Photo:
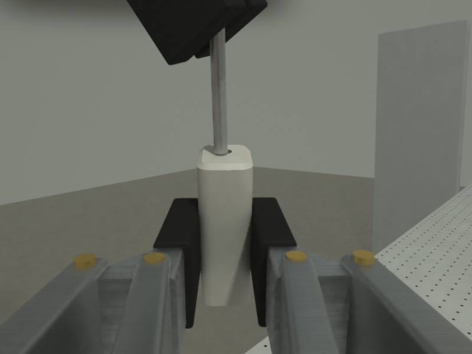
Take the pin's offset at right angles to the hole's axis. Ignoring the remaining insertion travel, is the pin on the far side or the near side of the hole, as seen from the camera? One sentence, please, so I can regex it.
It is on the near side.
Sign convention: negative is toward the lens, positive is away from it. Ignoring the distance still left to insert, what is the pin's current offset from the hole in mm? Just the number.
-2.7
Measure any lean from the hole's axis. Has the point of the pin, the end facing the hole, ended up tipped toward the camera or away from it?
Away from it
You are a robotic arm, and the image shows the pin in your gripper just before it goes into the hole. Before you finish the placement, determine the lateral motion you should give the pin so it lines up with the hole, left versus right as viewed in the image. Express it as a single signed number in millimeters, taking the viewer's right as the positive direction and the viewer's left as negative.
+1.0 mm
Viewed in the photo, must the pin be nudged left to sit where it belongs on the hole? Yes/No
No
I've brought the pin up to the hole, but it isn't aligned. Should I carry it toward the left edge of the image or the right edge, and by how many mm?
The right edge, 1.0 mm
